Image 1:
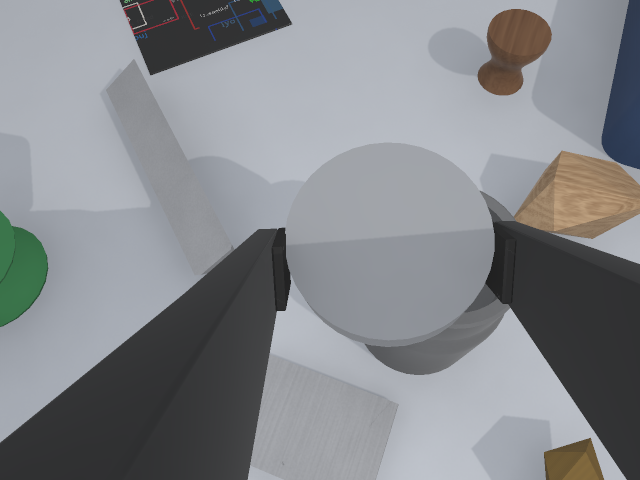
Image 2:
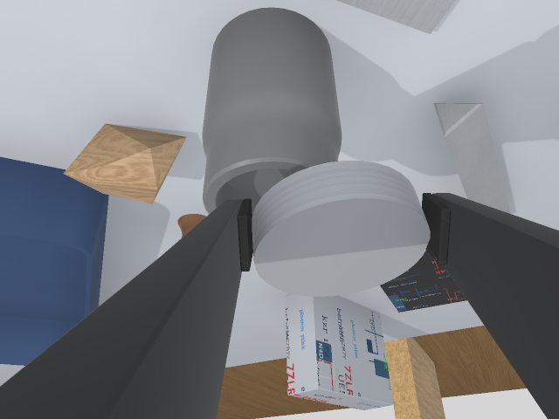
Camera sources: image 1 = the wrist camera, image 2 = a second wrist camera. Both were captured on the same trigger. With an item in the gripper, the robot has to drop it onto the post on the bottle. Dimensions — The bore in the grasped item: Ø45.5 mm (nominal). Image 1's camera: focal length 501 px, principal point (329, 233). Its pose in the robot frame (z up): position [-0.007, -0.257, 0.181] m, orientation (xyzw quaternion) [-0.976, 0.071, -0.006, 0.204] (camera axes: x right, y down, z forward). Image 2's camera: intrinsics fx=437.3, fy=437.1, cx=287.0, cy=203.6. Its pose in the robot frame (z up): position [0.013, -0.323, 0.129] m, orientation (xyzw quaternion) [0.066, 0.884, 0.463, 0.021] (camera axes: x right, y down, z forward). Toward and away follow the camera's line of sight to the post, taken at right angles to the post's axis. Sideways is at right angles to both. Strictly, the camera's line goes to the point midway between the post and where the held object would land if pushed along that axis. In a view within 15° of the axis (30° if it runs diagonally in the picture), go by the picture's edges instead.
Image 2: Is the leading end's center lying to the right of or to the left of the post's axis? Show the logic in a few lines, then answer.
Leading end at (334, 218), post at (272, 204)
Gap along the axis ≈ 7.5 mm
Pushed straight on, it lands at (332, 198)
Its miss has a component of 59.5 px to the right
Scale that way ≈ 3.17 px/mm
Offset = 59.5 / 3.17 = 18.8 mm
=> Right

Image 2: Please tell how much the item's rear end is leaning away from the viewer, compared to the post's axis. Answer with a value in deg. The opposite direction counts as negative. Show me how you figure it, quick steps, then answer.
Leading end at (334, 218)
10 mm back along its center line: (340, 245)
If it were straight, that would be at (337, 247)
The difference has a component of 1.2 px toward the viewer
At about 1.69 px/mm, that's 1.2 / 1.69 = 0.7 mm
Its rear end leans asin(0.7 / 10) = 4° that way, so its leading end points away from the viewer
=> -4

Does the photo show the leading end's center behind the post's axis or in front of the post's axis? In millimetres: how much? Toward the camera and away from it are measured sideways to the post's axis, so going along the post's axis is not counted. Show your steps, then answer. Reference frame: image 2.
Image 2: leading end at (334, 218), post at (272, 204)
Image 1: leading end at (386, 250), post at (450, 249)
Let g be the gap along the axis, d the offset away from image 2's camera, and s the offset to the right in image 2
s ≈ 18.8 mm
In image 2 it looks 4.2 mm out along the axis: 0.82 g + 0.57 d - 0.05 s = 4.2
In image 1 it looks -14.3 mm across the axis (right is positive): -0.57 d - 0.82 s = -14.3
Solving: g = 7.6 mm, d = -2.0 mm
=> In front, 2.0 mm

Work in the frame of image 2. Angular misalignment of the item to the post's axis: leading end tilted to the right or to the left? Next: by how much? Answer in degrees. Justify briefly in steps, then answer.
Leading end at (334, 218)
10 mm back along its center line: (340, 245)
If it were straight, that would be at (337, 247)
The difference has a component of 2.9 px to the right
At about 3.47 px/mm, that's 2.9 / 3.47 = 0.8 mm
Its rear end leans asin(0.8 / 10) = 5° that way, so its leading end points to the left
=> Left, 5°
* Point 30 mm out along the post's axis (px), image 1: (477, 200)
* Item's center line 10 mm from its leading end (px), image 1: (387, 238)
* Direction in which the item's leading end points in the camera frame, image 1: [0.10, 0.33, 0.94]
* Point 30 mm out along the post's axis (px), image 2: (273, 293)
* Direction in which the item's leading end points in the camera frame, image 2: [-0.10, -0.77, 0.63]
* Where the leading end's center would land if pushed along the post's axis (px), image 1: (384, 260)

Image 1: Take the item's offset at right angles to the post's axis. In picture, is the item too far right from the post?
No

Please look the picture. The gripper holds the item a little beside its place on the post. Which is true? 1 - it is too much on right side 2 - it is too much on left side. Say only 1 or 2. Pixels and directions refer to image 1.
2
